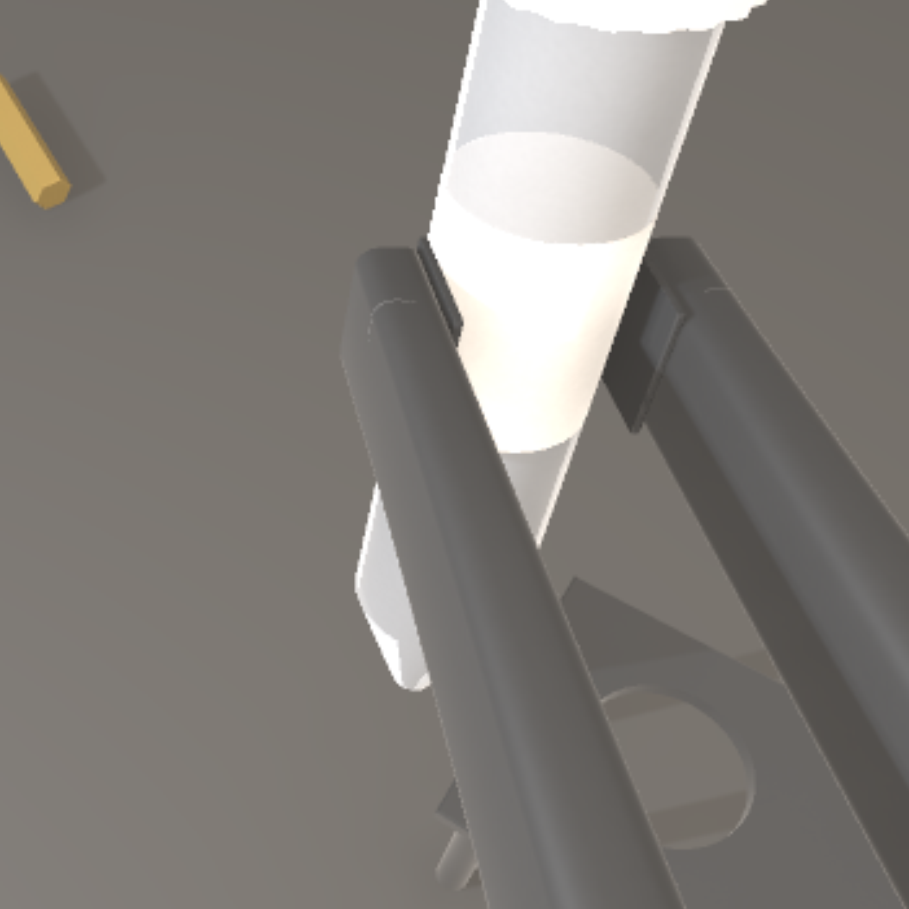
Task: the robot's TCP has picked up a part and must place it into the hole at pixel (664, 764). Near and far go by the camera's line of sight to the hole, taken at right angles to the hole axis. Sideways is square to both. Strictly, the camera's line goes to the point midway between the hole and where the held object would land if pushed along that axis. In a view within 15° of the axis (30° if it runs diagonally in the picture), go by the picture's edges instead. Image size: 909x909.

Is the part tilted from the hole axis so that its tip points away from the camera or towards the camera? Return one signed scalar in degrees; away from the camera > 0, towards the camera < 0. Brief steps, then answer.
Tip at (411, 675)
50 mm back along its center line: (486, 409)
If it were straight, that would be at (454, 514)
The difference has a component of 119.7 px away from the camera
At about 8.12 px/mm, that's 119.7 / 8.12 = 14.7 mm
Its top leans asin(14.7 / 50) = 17° that way, so its tip points towards the camera
Answer: -17
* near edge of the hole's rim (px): (629, 834)
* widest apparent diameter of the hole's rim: 189 px
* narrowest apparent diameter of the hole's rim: 152 px
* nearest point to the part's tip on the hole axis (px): (677, 749)
